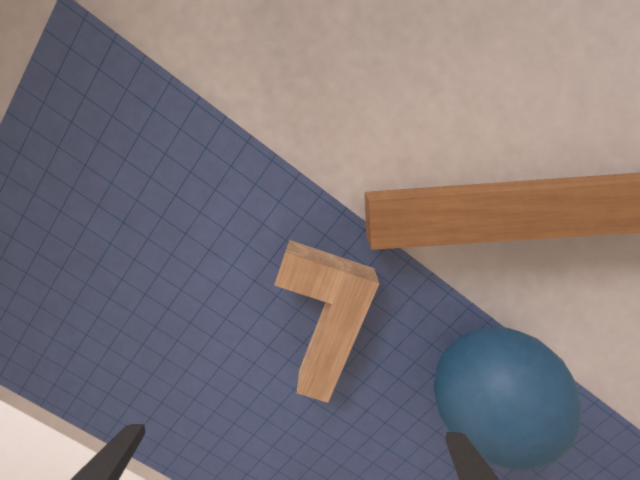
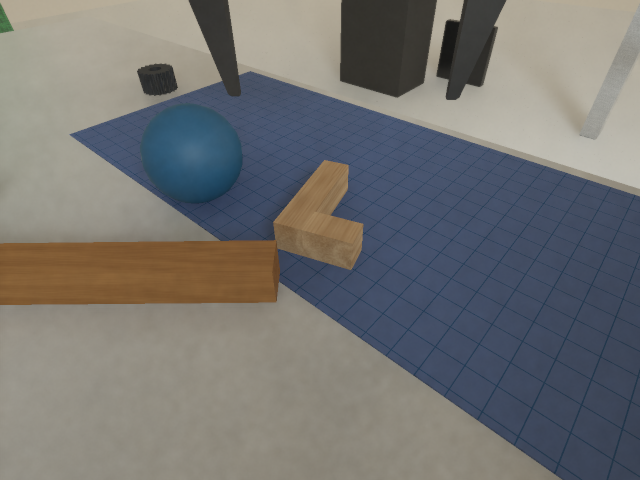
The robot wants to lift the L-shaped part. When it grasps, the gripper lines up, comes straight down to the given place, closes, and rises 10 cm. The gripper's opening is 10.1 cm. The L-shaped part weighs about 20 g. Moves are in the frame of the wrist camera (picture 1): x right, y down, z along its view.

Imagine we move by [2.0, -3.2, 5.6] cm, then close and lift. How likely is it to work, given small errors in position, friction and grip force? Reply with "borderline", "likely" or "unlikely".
likely

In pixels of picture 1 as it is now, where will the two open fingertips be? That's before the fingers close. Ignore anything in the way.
[240, 303] and [447, 307]

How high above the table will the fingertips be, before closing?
1.3 cm

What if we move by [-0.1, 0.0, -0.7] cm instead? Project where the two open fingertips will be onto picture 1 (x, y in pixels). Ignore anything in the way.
[130, 440] and [451, 448]

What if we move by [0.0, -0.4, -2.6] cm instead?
[98, 462] and [480, 473]

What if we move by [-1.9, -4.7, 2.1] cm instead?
[122, 281] and [379, 285]

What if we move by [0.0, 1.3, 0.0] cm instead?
[144, 466] and [446, 474]
